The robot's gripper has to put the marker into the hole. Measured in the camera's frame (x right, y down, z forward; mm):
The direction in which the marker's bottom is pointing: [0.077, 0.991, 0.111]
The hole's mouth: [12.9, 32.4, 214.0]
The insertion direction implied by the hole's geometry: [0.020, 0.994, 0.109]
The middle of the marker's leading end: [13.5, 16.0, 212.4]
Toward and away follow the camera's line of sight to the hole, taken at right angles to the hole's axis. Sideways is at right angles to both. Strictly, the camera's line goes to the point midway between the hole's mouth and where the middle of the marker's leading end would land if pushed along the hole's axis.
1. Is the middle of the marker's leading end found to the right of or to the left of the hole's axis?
Right
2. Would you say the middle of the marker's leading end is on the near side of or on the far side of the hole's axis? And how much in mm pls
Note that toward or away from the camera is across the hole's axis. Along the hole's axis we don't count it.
0 mm
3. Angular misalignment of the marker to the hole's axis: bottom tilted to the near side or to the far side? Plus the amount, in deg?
0 degrees
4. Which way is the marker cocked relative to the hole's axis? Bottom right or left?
Right
